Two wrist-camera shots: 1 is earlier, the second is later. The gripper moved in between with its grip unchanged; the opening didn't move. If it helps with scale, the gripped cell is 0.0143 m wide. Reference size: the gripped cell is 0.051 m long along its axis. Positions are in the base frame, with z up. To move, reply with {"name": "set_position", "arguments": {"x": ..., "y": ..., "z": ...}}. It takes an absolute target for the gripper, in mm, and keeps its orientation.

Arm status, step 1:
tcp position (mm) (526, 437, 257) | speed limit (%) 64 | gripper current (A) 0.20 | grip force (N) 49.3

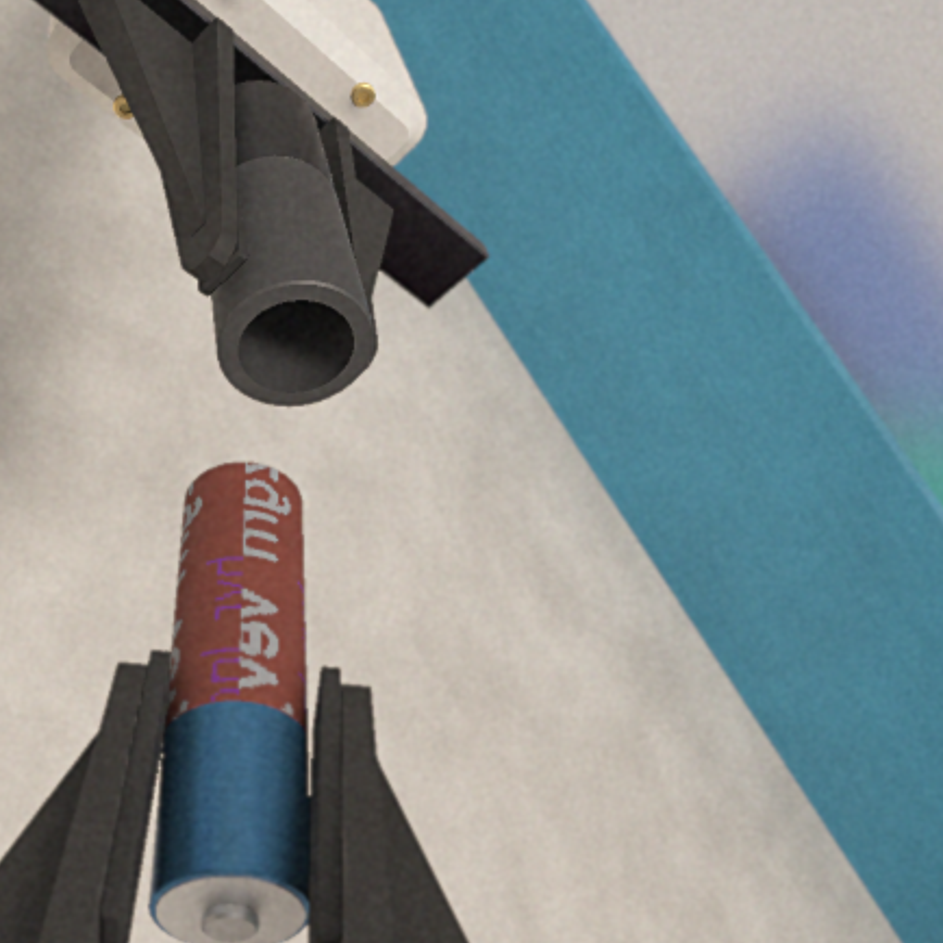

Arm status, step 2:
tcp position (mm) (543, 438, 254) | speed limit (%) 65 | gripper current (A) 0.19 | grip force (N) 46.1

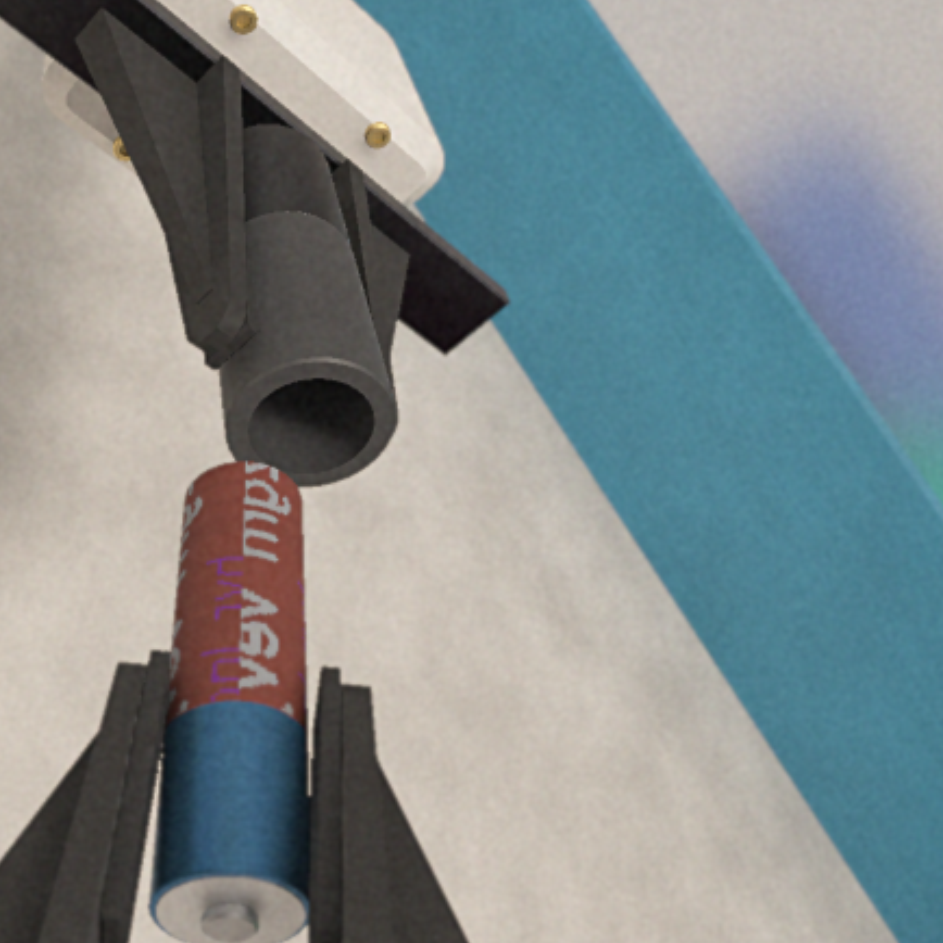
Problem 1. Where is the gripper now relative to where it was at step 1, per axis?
(17, 1, -3)
